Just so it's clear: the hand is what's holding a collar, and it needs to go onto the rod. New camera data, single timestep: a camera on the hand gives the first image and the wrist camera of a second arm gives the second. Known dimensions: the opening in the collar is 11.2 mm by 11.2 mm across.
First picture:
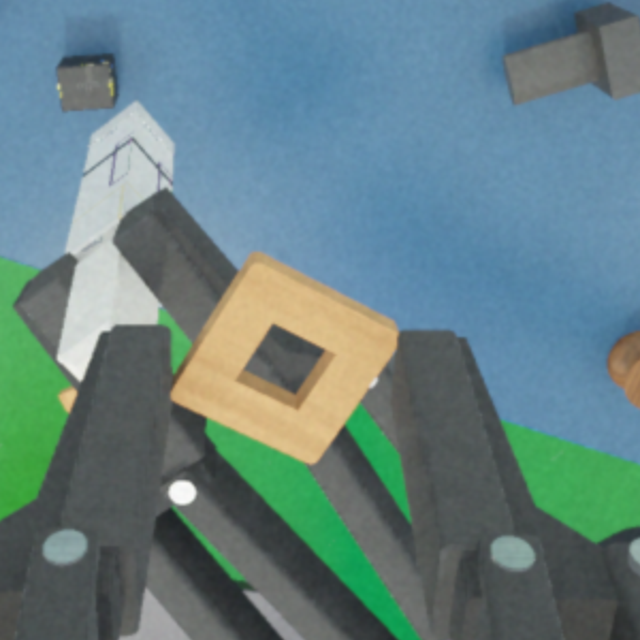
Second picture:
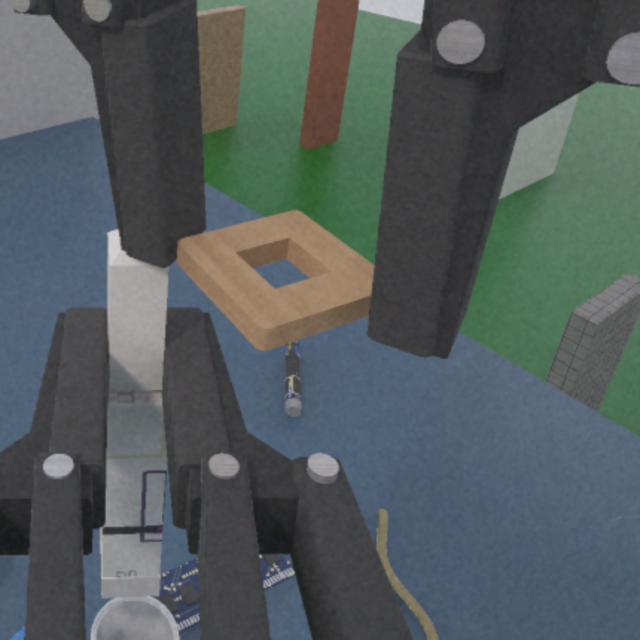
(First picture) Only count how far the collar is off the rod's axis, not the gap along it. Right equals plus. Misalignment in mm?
27 mm
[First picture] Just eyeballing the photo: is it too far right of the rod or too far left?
It's too far right.
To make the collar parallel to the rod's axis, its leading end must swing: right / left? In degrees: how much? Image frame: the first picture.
1.5 degrees left
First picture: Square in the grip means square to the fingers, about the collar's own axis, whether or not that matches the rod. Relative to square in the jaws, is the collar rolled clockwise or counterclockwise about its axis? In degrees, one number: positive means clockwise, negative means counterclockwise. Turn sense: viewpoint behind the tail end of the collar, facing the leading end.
29.4
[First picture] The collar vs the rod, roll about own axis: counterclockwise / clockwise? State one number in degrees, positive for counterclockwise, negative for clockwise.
22.3
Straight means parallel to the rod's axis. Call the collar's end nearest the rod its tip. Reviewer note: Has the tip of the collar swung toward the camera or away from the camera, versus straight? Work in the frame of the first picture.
The tip has swung 1.8° away from the camera.
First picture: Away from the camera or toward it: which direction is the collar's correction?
Away from the camera.
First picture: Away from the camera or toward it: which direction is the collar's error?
Toward the camera.
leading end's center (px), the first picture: (283, 352)
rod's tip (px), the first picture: (106, 368)
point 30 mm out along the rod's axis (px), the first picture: (90, 501)
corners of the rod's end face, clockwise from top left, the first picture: (74, 366), (108, 342), (137, 371), (103, 394)
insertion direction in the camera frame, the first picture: [-0.10, -0.37, 0.92]
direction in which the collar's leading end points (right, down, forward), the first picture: [-0.08, -0.34, 0.94]
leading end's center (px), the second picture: (279, 283)
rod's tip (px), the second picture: (137, 239)
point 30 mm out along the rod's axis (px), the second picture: (141, 87)
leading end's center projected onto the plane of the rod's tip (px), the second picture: (278, 287)
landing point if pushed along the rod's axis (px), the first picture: (282, 349)
